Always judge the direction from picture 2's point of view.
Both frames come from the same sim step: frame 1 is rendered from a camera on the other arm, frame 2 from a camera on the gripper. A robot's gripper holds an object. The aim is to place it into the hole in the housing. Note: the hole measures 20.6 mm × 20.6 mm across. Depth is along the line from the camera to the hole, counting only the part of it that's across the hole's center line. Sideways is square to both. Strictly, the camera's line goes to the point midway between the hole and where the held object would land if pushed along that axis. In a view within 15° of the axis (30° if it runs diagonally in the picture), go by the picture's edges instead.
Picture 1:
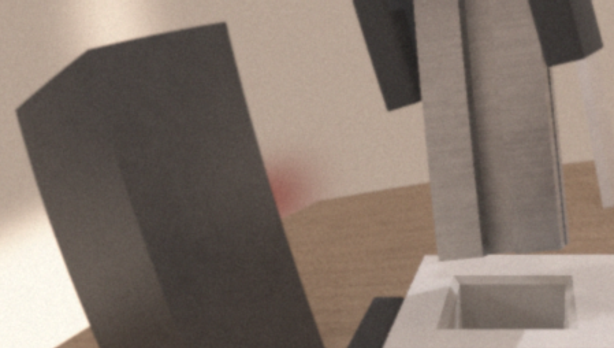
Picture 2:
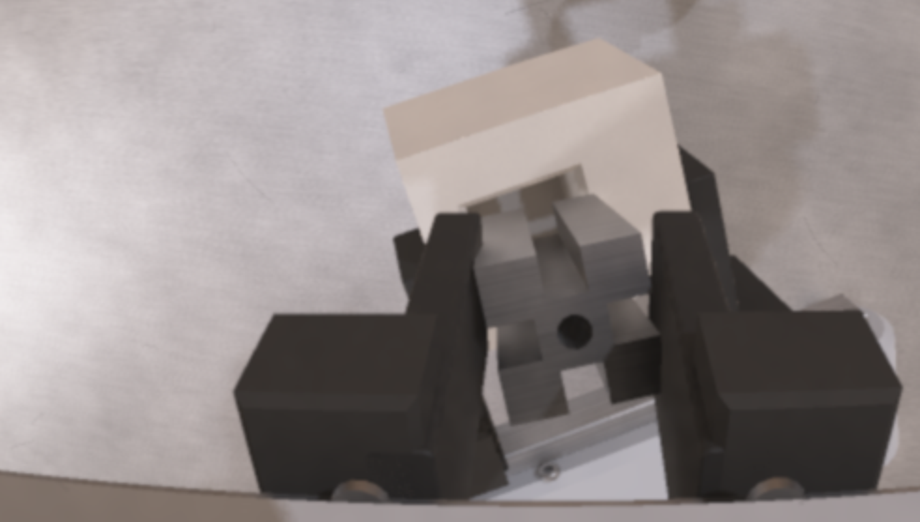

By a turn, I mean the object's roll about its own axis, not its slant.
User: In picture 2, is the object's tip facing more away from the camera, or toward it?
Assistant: Away
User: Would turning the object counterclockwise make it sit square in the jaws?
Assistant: No
